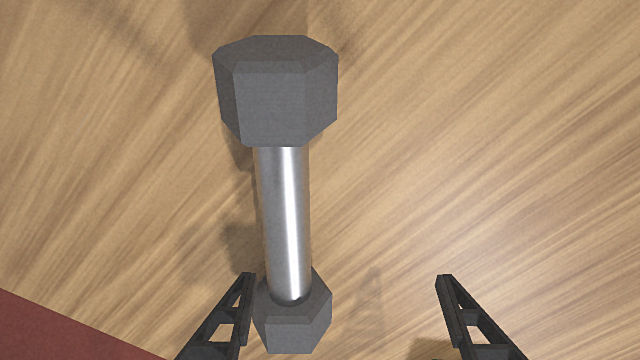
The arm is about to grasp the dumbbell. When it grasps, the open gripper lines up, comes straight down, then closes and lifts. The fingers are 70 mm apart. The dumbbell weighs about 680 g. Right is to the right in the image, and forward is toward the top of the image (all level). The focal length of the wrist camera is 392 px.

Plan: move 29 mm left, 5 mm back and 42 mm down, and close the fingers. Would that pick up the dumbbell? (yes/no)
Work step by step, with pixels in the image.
Open fingertips: [211, 217] and [354, 218]
Their height above the table: 18 mm
Way in: clear.
The fingers overlap it by 14 mm from their tips.
Width at the pads: 23 mm
Once gripped, the pads press on it head-on.
Weight: about 680 g
Center of mass: [285, 219], 1 mm horizontally from the middle of where it's gripped
The pads can hold that.
Answer: yes

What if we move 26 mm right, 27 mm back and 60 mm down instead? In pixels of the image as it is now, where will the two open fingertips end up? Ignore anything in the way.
[322, 229] and [448, 230]

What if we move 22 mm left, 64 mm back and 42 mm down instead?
[238, 297] and [360, 299]

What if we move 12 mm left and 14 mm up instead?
[219, 306] and [411, 308]
